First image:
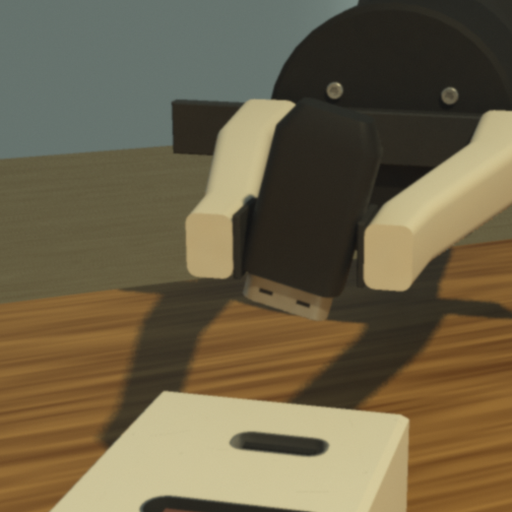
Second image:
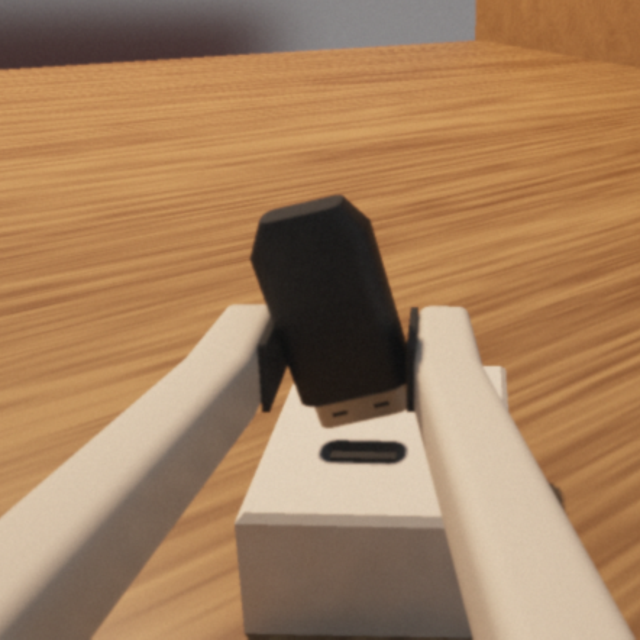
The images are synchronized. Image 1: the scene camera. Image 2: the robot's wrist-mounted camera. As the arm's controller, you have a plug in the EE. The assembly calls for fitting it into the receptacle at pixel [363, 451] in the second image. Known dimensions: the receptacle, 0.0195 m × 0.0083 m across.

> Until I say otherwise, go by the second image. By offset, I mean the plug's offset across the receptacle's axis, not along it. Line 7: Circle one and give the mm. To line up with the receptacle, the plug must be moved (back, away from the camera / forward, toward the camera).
Back, away from the camera, 19.2 mm
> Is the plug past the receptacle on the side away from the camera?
No
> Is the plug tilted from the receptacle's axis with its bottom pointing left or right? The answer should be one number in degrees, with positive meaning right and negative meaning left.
14
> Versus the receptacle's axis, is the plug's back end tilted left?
Yes
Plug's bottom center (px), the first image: [285, 305]
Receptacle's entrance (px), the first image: [279, 444]
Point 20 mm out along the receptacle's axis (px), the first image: [278, 352]
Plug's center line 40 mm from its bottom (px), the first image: [333, 126]
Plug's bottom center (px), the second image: [366, 410]
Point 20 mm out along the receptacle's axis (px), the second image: [361, 375]
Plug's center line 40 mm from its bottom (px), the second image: [306, 225]
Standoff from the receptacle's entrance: 23.4 mm
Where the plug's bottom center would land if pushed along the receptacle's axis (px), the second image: [369, 508]
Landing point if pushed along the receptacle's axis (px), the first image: [285, 406]
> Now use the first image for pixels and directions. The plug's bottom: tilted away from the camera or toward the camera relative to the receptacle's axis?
Away
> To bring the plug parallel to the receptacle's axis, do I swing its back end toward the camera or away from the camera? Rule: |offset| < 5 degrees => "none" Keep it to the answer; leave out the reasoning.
none
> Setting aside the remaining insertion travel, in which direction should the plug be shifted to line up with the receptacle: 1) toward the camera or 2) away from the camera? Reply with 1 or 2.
1
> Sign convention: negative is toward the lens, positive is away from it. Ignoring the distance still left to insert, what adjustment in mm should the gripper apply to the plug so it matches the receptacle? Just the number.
-19.2
